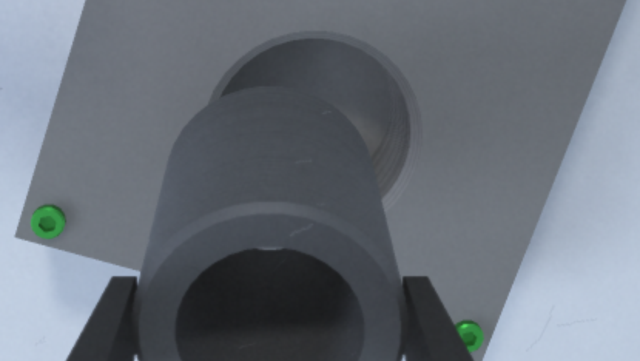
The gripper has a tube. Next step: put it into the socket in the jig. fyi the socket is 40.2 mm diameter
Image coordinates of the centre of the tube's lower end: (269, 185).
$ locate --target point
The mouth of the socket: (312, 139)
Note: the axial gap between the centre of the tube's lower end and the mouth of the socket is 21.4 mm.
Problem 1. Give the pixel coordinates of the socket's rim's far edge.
(336, 230)
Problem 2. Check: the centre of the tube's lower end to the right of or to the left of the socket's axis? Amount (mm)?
10.0 mm left
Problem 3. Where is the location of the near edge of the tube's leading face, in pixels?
(242, 89)
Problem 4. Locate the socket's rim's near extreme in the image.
(287, 44)
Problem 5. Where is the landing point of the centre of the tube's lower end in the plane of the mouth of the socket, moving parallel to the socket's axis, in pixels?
(262, 146)
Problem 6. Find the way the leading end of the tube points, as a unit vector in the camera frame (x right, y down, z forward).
[0.00, -0.27, 0.96]
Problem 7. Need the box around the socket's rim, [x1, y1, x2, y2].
[211, 41, 412, 233]
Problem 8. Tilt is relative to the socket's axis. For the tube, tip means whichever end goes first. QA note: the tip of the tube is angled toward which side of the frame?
Right
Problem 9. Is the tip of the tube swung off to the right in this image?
Yes.
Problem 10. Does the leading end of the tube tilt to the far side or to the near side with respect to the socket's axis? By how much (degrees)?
2° to the near side
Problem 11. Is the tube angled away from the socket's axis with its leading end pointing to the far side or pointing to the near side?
Near side
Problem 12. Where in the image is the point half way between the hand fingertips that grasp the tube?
(269, 302)
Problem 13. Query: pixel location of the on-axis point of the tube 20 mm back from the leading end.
(269, 238)
